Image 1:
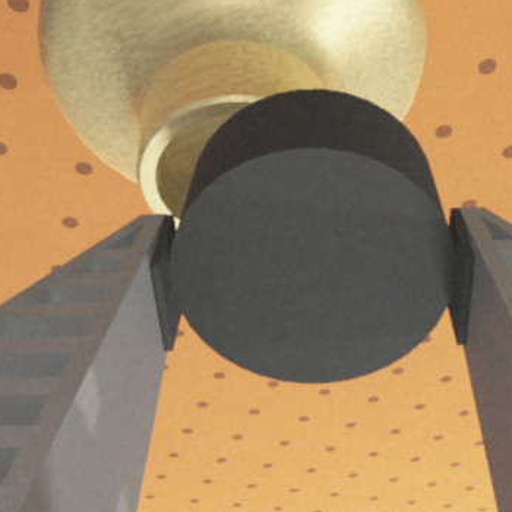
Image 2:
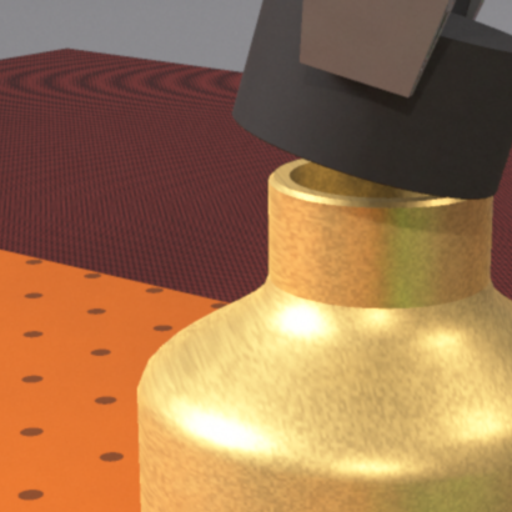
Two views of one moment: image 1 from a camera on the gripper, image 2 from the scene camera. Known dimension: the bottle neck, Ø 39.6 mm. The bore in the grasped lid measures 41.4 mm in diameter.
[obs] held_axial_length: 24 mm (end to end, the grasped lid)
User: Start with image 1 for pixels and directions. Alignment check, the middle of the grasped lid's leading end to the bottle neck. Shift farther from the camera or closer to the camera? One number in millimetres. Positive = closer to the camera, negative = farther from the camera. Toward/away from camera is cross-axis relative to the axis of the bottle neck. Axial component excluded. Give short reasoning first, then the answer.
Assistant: Image 1: leading end at x=312, y=204, bottle neck at x=240, y=181
Image 2: leading end at x=365, y=152, bottle neck at x=381, y=175
Let g be the gap along the axis, d the offset away from image 1's camera, and s the offset to the right in image 1
s ≈ 13.6 mm
In image 1 it looks 4.5 mm out along the axis: 0.67 g + 0.74 d - 0.05 s = 4.5
In image 2 it looks 3.9 mm out along the axis: 0.97 g + 0.04 d - 0.23 s = 3.9
Solving: g = 7.2 mm, d = 0.5 mm
Answer: +0.5

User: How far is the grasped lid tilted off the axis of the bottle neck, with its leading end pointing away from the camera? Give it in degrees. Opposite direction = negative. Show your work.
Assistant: Leading end at x=312, y=204
20 mm back along its center line: x=312, y=263
If it were straight, that would be at x=322, y=286
The difference has a component of 19.9 px closer to the camera
At about 3.83 px/mm, that's 19.9 / 3.83 = 5.2 mm
Its rear end leans asin(5.2 / 20) = 15° that way, so its leading end points farther from the camera
Answer: +15

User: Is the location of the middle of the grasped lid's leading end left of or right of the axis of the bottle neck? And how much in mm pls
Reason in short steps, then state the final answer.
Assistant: Leading end at x=312, y=204, bottle neck at x=240, y=181
Gap along the axis ≈ 7.1 mm
Pushed straight on, it lands at x=310, y=179
Its miss has a component of 69.9 px right
Scale that way ≈ 5.14 px/mm
Offset = 69.9 / 5.14 = 13.6 mm
Answer: right, 13.6 mm

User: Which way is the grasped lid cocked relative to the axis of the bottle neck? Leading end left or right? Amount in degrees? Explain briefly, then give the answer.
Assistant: Leading end at x=312, y=204
20 mm back along its center line: x=312, y=263
If it were straight, that would be at x=322, y=286
The difference has a component of 8.9 px left
At about 5.93 px/mm, that's 8.9 / 5.93 = 1.5 mm
Its rear end leans asin(1.5 / 20) = 4° that way, so its leading end points right
Answer: right, 4 degrees

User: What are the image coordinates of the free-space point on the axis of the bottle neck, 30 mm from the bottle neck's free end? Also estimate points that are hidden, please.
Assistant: x=242, y=303

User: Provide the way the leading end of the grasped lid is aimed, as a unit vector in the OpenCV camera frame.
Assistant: [0.00, -0.54, 0.84]

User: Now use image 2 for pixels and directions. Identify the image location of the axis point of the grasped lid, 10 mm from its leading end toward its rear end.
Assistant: x=382, y=94

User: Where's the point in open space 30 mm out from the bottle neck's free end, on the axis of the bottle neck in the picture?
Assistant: x=384, y=3

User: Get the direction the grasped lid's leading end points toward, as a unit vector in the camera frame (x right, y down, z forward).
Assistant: [-0.28, 0.92, 0.26]

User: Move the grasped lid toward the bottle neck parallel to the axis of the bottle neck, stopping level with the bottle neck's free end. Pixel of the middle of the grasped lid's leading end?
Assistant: x=364, y=193

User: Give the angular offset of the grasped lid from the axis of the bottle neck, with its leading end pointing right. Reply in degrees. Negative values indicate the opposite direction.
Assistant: -16

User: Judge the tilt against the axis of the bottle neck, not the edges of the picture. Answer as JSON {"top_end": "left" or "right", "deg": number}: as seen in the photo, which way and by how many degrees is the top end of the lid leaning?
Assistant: {"top_end": "right", "deg": 16}
